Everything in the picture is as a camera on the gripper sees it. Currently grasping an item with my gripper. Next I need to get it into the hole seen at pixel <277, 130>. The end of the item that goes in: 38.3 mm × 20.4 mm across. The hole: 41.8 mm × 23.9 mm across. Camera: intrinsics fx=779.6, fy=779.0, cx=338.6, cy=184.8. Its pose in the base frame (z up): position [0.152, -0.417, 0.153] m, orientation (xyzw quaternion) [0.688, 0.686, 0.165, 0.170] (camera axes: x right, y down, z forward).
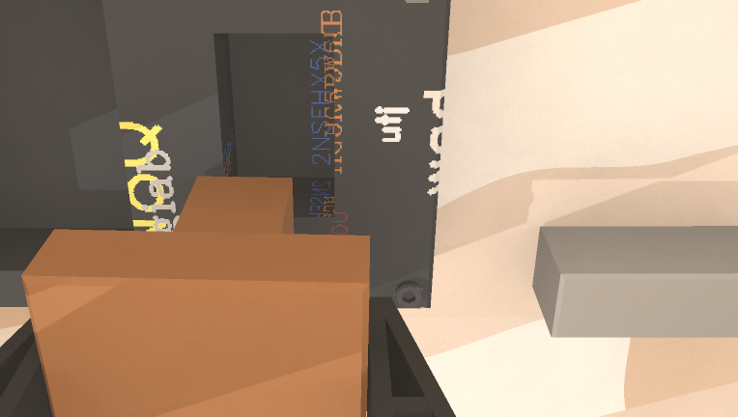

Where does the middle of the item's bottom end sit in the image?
[249, 252]

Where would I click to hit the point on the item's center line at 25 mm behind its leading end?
[231, 320]

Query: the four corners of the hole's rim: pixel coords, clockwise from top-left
[213, 33], [334, 33], [334, 217], [227, 216]

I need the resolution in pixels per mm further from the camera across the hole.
4.4

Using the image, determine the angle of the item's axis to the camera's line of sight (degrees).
33

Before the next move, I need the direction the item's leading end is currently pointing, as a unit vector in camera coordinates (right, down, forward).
[0.04, -0.46, 0.89]

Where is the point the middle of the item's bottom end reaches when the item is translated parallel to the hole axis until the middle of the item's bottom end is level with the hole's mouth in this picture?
[250, 248]

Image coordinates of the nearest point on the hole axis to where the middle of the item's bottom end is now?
[277, 133]

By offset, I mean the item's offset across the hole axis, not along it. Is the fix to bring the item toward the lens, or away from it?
Toward the lens, 30.2 mm.

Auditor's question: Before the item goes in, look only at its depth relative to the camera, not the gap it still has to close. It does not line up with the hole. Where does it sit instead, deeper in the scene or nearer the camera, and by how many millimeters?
Deeper in the scene, 30.2 mm

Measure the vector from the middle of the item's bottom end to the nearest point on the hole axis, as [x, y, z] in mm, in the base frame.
[-29.3, 7.4, 0.0]

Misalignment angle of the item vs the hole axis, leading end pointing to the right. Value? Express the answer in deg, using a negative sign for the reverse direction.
2

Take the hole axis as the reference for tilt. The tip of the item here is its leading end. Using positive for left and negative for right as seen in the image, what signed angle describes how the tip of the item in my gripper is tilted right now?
-2°

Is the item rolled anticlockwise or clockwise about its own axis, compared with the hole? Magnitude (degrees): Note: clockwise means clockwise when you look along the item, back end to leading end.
0°

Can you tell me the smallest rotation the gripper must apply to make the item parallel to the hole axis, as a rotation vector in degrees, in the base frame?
[-2, 0, 0]

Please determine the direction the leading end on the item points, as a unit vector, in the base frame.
[0.00, 0.03, -1.00]

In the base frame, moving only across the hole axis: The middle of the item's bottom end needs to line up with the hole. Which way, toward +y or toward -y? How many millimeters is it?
7.4 mm +y

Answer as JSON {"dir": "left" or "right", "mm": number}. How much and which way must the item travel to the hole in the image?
{"dir": "right", "mm": 0.8}

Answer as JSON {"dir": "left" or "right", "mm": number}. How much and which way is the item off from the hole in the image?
{"dir": "left", "mm": 0.8}

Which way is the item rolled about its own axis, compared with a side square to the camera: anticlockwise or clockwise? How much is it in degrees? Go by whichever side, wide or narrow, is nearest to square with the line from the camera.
15° anticlockwise
